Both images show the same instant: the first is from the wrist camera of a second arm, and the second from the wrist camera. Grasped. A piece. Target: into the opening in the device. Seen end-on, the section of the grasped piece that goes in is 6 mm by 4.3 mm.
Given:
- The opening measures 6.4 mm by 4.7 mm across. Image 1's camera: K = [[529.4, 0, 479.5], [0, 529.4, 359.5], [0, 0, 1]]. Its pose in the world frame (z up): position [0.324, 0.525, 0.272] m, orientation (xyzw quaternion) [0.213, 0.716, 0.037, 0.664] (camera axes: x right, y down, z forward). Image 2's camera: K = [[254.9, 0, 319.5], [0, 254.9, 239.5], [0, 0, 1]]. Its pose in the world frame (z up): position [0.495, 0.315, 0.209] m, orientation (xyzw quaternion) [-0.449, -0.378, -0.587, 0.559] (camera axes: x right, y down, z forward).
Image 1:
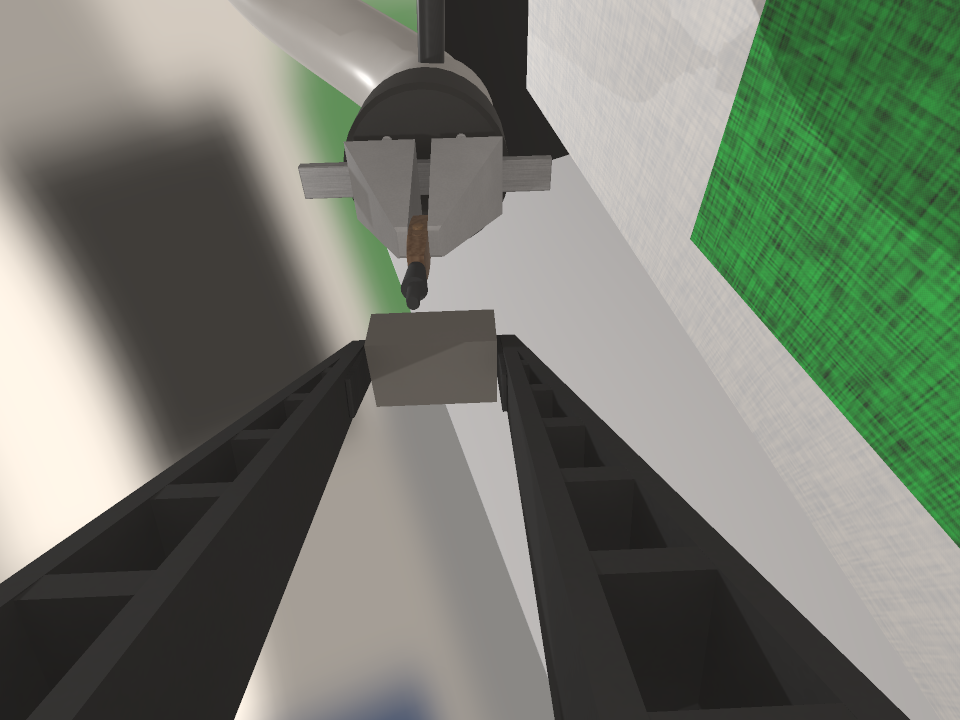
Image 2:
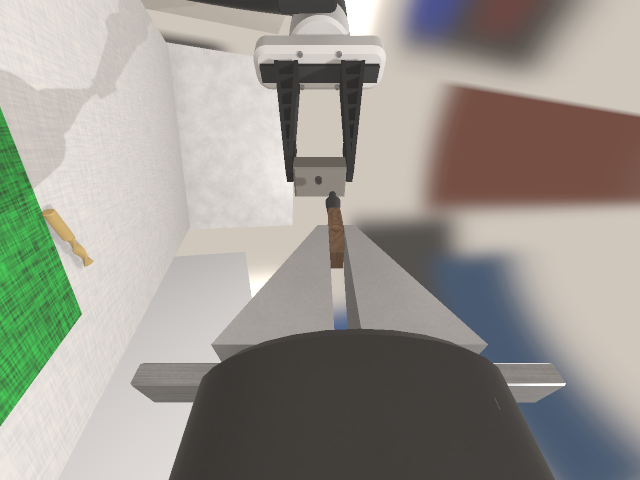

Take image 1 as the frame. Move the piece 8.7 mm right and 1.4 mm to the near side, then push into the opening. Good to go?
Yes. It's already straight, so go ahead.
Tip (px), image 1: x=412, y=303
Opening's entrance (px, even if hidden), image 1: x=438, y=334
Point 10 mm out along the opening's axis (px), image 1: x=439, y=315
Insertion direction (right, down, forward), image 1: [0.03, 0.63, -0.77]
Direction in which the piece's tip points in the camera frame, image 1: [0.03, 0.63, -0.77]
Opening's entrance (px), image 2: x=318, y=180
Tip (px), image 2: x=332, y=194
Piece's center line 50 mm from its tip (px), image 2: x=336, y=252
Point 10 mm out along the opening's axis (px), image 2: x=318, y=188
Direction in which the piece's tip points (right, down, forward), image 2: [0.00, -0.67, 0.74]
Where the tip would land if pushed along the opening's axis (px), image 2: x=331, y=180
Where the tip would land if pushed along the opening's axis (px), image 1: x=408, y=336
